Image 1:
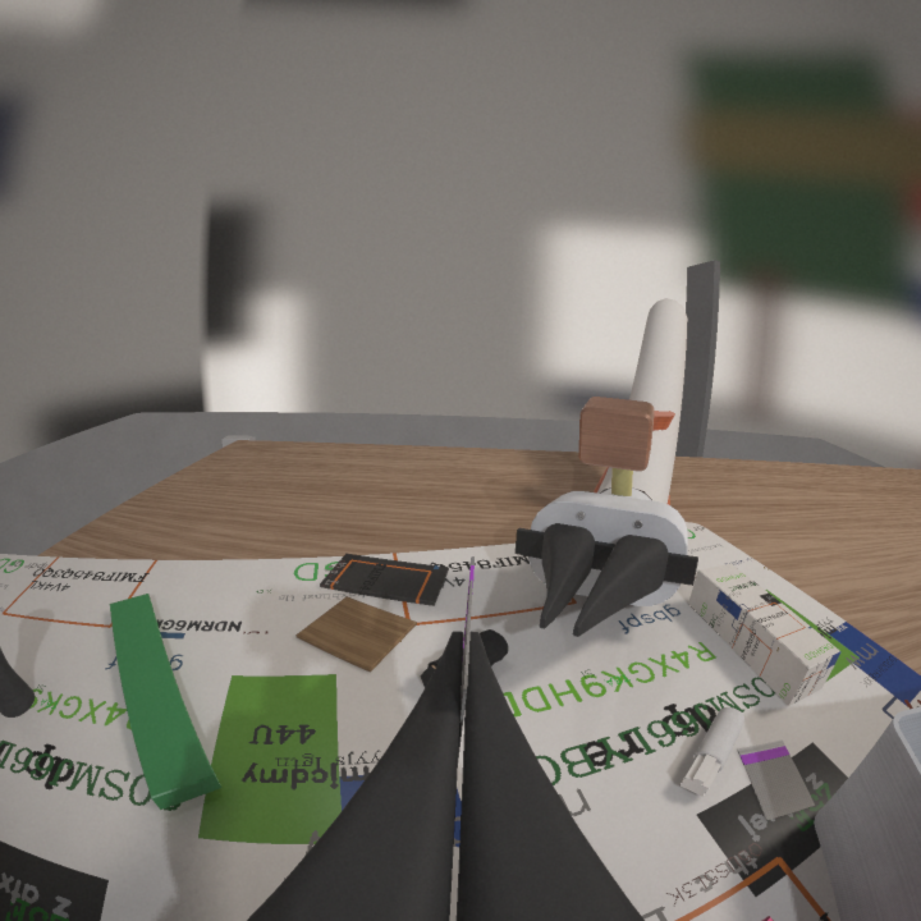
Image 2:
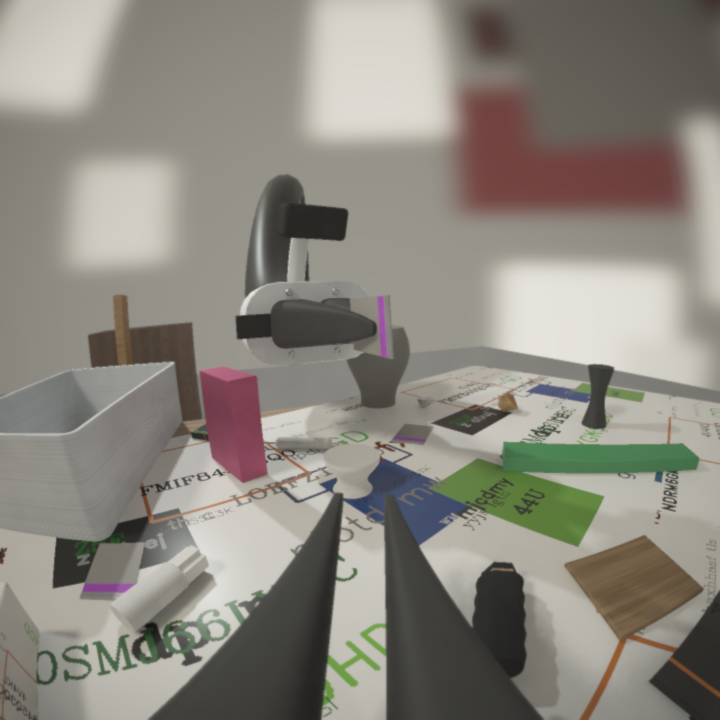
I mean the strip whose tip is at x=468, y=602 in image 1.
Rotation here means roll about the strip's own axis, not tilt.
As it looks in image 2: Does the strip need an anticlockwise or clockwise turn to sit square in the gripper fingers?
clockwise
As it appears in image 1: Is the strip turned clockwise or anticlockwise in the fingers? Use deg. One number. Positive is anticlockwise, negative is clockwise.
-2
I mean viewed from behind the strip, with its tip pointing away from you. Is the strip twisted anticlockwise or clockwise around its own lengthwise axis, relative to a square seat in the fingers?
clockwise
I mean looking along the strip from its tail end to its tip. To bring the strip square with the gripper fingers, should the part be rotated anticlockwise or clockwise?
anticlockwise
